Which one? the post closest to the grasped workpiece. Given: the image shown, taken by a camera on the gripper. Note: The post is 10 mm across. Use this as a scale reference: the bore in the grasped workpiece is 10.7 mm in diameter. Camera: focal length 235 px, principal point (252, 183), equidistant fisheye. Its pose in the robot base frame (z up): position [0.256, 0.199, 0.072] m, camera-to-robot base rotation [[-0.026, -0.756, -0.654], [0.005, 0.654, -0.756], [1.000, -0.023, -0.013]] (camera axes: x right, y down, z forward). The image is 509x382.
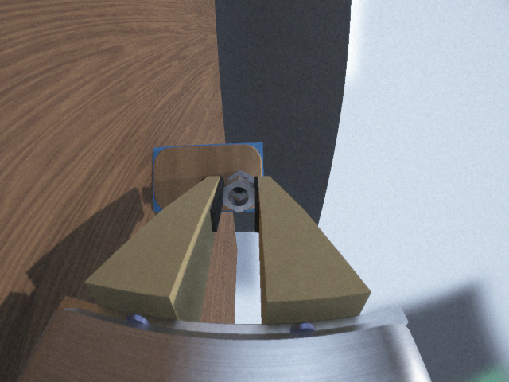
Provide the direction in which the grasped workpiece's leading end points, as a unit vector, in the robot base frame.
[-0.38, -0.92, -0.01]
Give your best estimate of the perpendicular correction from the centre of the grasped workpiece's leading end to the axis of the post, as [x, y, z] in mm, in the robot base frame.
[2.7, -2.4, 0.0]
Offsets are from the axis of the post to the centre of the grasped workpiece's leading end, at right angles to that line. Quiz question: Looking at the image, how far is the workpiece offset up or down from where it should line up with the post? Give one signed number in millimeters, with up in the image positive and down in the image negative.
-4 mm
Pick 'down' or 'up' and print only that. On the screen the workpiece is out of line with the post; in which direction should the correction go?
up
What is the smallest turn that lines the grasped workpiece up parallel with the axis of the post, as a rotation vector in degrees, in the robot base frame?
[0, 0, -19]
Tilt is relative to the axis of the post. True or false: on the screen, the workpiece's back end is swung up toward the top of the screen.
False
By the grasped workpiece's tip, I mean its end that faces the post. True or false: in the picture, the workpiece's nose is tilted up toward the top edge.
True
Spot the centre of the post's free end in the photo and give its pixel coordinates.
(239, 184)
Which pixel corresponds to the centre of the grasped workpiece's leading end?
(239, 191)
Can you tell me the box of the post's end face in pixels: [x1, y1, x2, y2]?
[231, 176, 248, 193]
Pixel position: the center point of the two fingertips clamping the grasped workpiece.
(239, 185)
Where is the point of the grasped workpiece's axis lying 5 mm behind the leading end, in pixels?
(238, 194)
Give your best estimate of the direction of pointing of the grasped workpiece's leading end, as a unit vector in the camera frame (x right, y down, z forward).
[0.00, -0.31, 0.95]
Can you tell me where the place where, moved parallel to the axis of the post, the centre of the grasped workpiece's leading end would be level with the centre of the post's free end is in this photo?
(239, 191)
